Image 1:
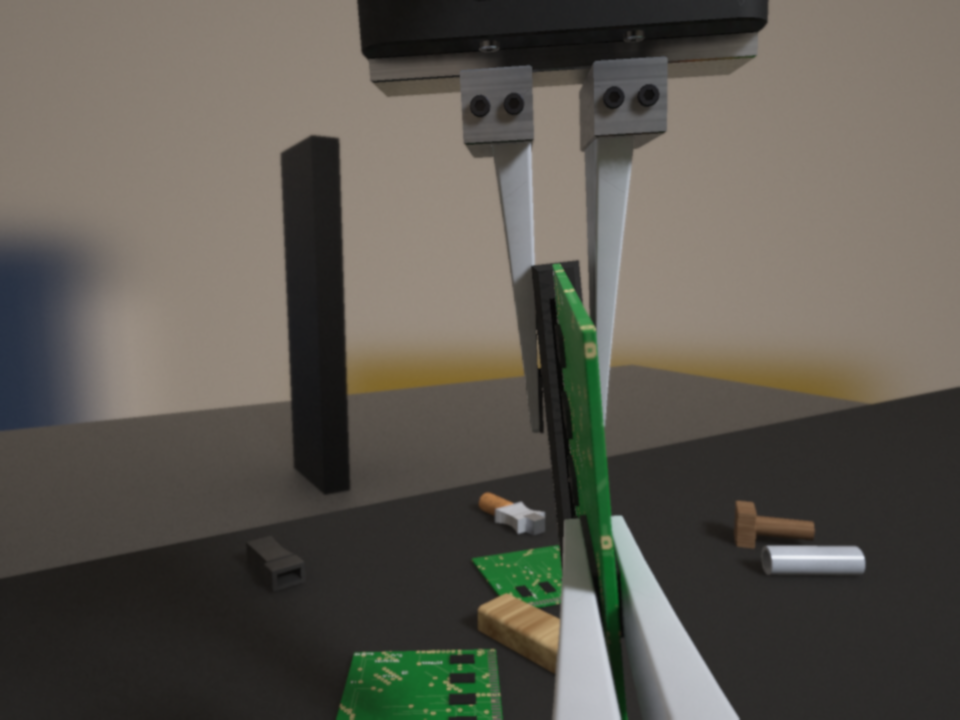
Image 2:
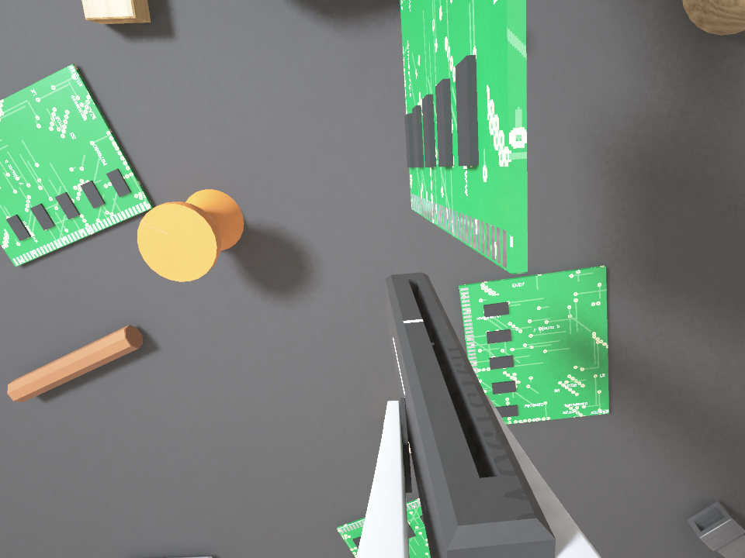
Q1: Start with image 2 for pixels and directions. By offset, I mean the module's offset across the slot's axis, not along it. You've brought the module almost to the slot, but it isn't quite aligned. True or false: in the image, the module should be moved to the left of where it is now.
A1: True
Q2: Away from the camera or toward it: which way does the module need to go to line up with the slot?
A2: away
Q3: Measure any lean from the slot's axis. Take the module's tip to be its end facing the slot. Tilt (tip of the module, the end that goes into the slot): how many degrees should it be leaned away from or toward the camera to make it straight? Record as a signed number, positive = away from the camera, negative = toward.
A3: 7°
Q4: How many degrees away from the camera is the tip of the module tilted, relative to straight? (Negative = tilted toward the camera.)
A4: -7°
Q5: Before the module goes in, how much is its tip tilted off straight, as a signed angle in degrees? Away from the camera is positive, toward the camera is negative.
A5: -7°
